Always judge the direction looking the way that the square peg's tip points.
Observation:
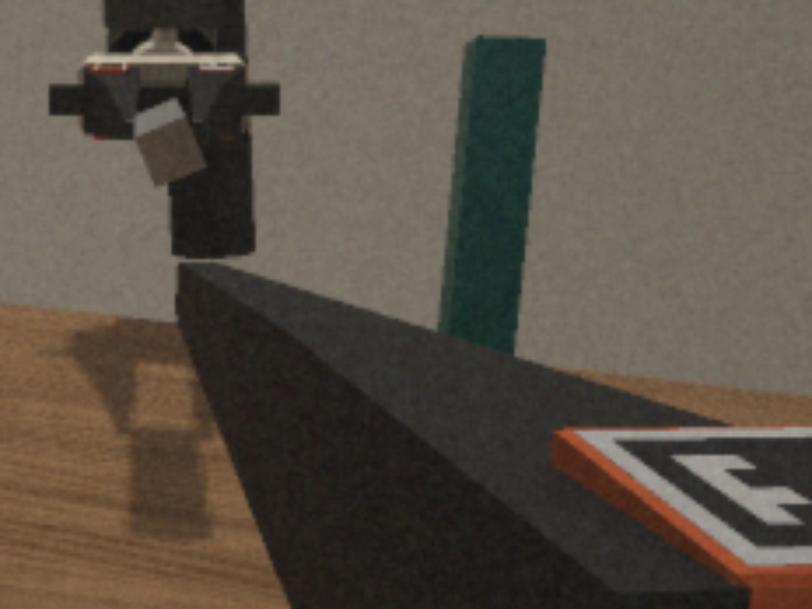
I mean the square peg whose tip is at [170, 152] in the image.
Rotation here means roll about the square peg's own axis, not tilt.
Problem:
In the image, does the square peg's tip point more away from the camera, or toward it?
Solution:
toward
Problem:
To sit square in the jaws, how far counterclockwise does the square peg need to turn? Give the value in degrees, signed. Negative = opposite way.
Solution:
24
